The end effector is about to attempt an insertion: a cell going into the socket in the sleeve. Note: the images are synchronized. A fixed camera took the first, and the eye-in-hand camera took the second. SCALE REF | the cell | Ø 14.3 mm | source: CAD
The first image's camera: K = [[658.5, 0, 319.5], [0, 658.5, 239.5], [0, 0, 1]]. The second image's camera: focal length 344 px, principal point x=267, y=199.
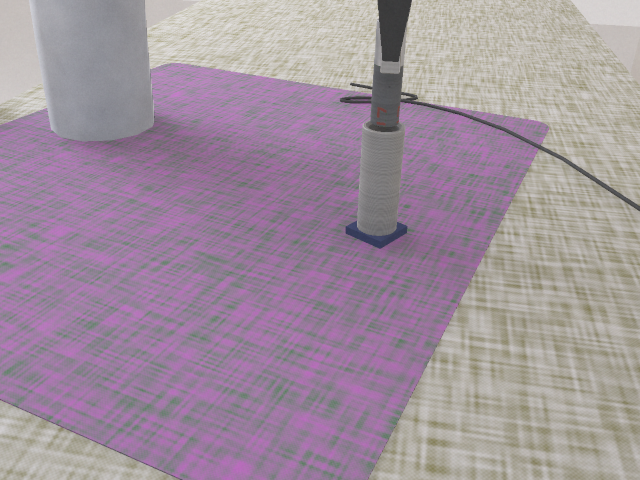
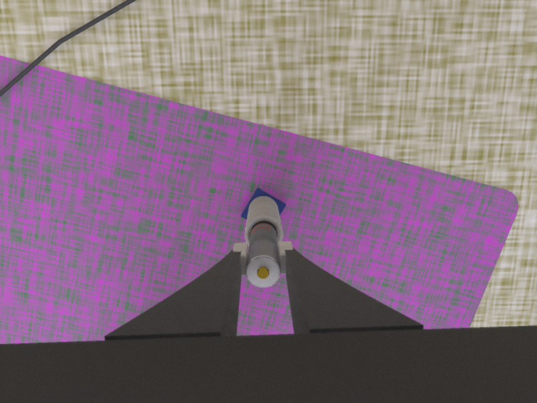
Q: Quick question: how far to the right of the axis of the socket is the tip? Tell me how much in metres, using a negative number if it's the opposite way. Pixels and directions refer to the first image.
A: 0.0001
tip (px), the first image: x=384, y=122
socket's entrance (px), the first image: x=384, y=125
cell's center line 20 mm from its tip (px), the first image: x=387, y=83
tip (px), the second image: x=263, y=235
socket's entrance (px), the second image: x=263, y=234
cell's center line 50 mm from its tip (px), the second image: x=263, y=272
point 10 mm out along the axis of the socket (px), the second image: x=264, y=240
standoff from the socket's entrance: 0.0014 m
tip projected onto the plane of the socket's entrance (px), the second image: x=263, y=234
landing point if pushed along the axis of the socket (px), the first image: x=384, y=125
